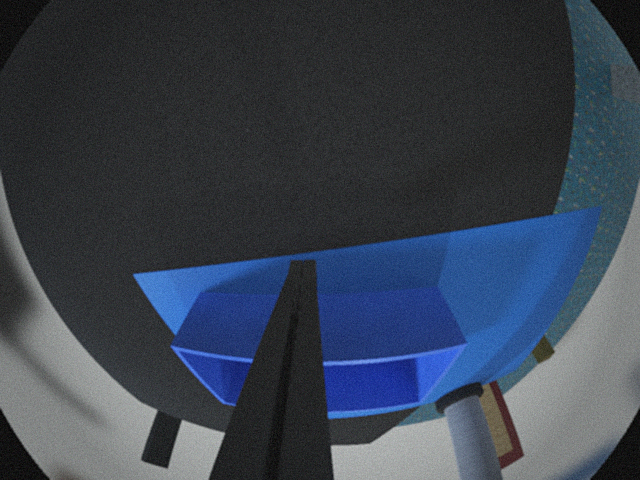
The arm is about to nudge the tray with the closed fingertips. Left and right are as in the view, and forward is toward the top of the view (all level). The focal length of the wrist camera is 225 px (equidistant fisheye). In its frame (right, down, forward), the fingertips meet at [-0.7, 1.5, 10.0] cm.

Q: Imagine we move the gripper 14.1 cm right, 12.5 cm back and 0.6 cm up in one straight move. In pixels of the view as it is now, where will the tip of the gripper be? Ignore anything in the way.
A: [462, 376]

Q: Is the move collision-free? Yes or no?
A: No
